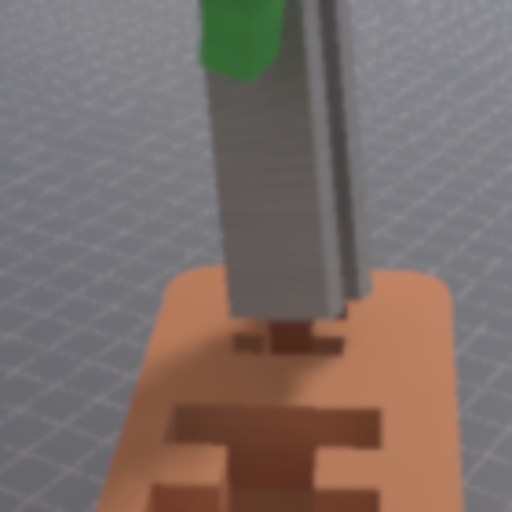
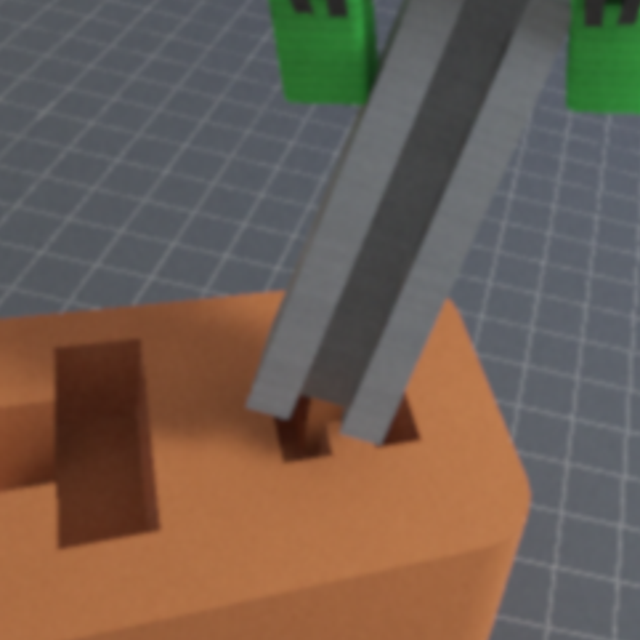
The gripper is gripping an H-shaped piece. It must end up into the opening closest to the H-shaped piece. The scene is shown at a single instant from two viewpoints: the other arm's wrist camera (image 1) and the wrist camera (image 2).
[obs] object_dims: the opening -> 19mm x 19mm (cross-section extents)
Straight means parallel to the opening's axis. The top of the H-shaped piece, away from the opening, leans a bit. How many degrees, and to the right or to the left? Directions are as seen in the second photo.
11° to the right
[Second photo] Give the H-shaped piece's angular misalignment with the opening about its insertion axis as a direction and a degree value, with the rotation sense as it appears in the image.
clockwise 21 deg
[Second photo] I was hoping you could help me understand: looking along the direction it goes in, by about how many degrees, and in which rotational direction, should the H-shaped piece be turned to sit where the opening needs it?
21° counterclockwise
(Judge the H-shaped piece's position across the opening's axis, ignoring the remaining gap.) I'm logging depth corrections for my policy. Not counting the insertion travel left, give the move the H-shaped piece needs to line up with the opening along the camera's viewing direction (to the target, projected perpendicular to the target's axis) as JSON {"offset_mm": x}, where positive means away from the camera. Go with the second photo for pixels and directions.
{"offset_mm": 3}
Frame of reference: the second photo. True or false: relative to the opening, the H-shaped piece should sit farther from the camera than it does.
True
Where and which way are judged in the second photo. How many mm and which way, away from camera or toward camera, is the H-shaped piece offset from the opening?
3 mm toward the camera.
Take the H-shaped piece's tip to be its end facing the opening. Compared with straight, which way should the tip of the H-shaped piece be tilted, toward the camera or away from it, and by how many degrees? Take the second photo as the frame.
Away from the camera, 10°
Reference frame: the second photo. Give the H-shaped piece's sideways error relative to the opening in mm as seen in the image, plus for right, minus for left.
-3 mm
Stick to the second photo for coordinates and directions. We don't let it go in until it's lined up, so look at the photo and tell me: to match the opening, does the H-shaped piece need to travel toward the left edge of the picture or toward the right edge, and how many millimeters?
Toward the right edge, 3 mm
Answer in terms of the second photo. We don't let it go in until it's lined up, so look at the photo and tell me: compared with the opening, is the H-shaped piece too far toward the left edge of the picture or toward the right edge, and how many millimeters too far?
Toward the left edge, 3 mm
